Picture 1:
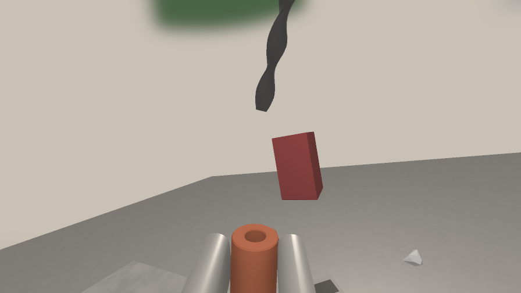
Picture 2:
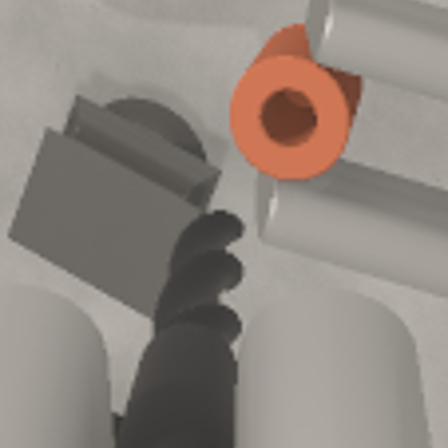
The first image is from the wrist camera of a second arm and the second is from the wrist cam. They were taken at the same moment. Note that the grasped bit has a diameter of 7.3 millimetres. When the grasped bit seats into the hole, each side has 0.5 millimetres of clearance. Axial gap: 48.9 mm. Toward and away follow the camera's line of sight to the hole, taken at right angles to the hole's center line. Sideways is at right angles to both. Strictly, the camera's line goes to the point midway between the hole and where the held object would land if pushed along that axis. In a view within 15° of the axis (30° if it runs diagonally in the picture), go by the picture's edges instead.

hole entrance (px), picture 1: x=255, y=235
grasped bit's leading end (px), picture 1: x=261, y=110
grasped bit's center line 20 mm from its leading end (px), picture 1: x=273, y=56
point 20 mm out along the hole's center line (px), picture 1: x=256, y=185
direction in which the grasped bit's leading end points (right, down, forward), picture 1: [-0.23, 0.96, 0.17]
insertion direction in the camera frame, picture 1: [-0.04, 1.00, 0.06]
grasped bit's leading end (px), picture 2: x=212, y=232
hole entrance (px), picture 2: x=288, y=119
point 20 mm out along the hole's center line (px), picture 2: x=267, y=161
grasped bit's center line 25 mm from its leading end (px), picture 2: x=202, y=291
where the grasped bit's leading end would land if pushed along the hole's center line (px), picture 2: x=278, y=111
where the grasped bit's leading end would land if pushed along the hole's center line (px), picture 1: x=256, y=232
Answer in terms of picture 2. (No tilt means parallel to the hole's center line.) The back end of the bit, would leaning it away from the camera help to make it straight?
Yes
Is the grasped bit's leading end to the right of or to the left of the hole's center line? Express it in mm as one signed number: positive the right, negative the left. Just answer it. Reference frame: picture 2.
-1.9
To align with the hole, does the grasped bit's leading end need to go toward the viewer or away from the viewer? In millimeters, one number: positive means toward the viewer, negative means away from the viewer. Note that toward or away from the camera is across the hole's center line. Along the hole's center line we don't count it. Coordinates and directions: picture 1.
1.8
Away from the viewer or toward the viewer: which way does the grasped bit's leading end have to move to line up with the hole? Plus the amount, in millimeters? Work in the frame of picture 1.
1.8 mm toward
